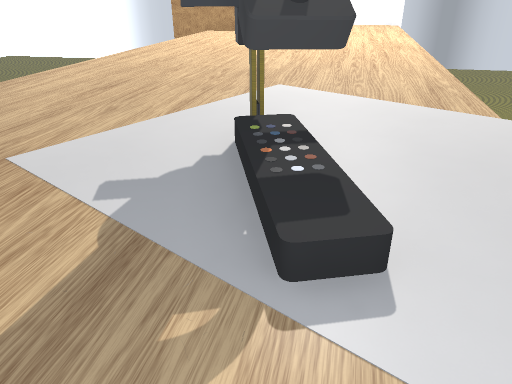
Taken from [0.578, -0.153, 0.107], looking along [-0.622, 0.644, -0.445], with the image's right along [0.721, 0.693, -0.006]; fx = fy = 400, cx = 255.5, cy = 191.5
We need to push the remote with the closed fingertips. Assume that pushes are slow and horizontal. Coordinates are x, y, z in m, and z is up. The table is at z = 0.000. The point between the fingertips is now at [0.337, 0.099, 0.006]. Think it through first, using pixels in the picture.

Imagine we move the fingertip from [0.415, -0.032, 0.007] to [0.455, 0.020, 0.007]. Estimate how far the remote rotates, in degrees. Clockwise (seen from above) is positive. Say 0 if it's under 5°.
Center of mass: [288, 170]
Path: [197, 194] to [310, 185]
Looking along the push, its line passes 0.017 m right of the center of mass.
Pushing on the right turns it counterclockwise.
Answer: -20
